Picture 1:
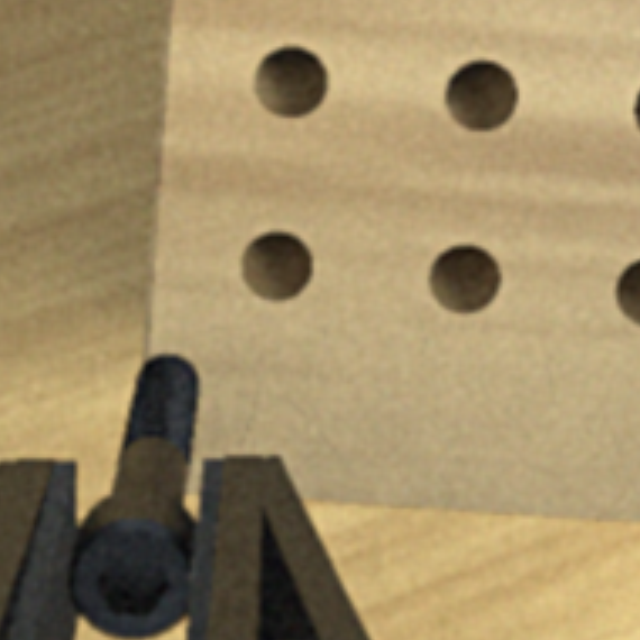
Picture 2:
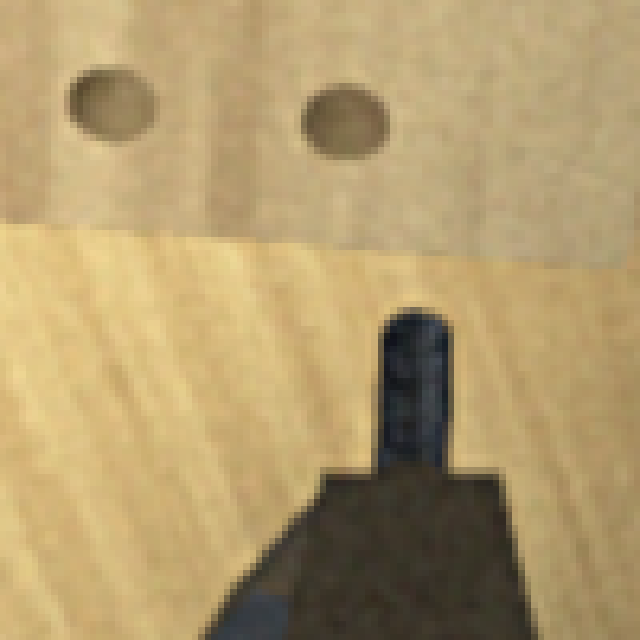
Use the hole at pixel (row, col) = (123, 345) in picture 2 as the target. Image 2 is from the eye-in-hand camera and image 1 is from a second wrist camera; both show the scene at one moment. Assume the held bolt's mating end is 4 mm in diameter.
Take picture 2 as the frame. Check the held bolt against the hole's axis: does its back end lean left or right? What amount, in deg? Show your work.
Tip at [416, 337]
10 mm back along its center line: [411, 459]
If it were straight, that would be at [411, 459]
The difference has a component of 0.1 px right
At about 20.42 px/mm, that's 0.1 / 20.42 = 0.0 mm
Its back end leans asin(0.0 / 10) = 0° that way
=> 0 degrees
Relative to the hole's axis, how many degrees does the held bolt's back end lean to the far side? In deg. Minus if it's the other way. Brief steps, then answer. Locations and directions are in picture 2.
If it were straight, the held bolt would be seen about 37° from end-on
It's seen about 37° from end-on
Its back end leans 37 - 37 = 0°
=> 0
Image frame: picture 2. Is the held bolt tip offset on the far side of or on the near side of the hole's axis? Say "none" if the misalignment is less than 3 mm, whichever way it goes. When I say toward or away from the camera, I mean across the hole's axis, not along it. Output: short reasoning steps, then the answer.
Picture 2: tip at [416, 337], hole at [345, 123]
Picture 1: tip at [168, 383], hole at [277, 266]
Let g be the gap along the axis, d the offset away from picture 2's camera, and s the offset to the right in picture 2
s ≈ 4.2 mm
In picture 2 it looks 10.5 mm out along the axis: 0.55 g + 0.83 d - 0.02 s = 10.5
In picture 1 it looks -6.2 mm across the axis (right is positive): -1.0 d - 0.01 s = -6.2
Solving: g = 10.0 mm, d = 6.2 mm
=> Far side
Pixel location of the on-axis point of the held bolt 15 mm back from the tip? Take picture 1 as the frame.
[148, 492]
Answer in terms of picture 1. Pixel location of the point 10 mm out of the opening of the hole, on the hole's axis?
[275, 320]
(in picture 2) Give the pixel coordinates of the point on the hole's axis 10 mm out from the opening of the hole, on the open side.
[338, 235]
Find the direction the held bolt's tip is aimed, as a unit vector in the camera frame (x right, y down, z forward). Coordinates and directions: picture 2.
[0.02, -0.66, 0.75]
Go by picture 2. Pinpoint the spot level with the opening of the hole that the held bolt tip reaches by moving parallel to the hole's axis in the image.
[420, 225]
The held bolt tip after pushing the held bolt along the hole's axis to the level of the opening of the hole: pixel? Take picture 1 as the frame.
[178, 325]
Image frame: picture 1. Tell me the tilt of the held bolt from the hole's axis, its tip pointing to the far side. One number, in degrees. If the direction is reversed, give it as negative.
0
